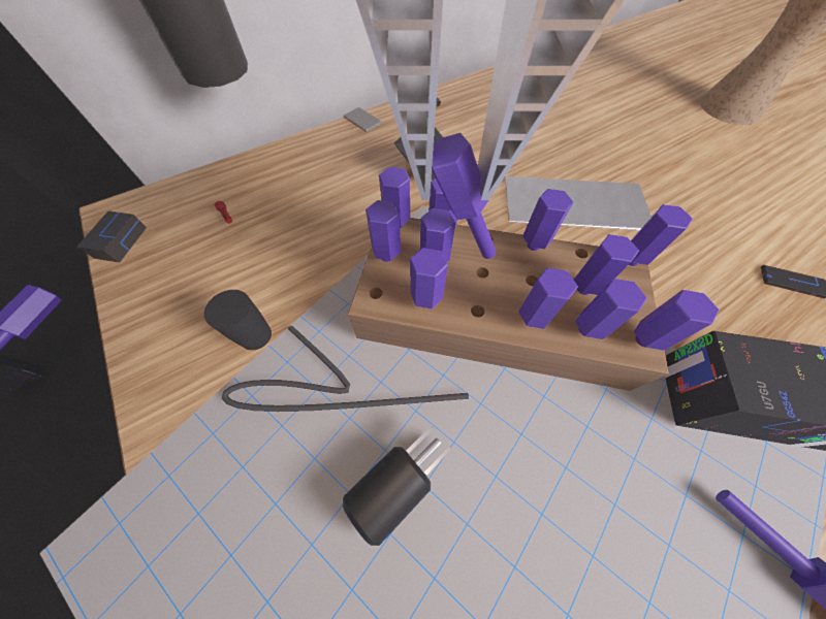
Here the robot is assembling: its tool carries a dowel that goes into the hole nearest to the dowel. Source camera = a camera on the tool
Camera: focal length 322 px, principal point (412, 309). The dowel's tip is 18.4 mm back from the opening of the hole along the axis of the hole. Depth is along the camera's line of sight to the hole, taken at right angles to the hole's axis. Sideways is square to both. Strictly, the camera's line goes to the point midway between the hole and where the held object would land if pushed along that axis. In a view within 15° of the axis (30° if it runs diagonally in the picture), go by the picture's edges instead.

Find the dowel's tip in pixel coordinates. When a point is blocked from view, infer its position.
(488, 252)
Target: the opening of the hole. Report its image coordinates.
(482, 272)
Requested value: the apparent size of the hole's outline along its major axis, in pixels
13
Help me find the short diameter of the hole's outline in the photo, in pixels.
10
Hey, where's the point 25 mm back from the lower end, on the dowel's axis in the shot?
(477, 224)
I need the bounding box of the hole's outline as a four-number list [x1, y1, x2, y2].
[475, 267, 489, 278]
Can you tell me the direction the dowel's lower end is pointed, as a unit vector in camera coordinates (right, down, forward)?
[0.41, 0.40, 0.82]
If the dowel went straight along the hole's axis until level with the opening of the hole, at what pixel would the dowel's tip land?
(482, 272)
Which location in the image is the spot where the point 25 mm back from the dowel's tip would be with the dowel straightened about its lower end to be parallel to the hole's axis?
(499, 219)
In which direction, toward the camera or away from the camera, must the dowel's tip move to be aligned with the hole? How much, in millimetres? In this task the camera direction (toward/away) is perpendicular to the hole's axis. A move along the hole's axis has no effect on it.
0.1 mm away
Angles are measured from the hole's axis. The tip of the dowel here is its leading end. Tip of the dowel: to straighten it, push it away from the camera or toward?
Toward
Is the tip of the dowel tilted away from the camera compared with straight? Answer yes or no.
yes
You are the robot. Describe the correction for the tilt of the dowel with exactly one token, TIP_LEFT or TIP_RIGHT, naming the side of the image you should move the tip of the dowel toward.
TIP_LEFT
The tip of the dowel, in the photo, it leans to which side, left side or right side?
right
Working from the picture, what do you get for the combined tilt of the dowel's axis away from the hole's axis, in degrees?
25
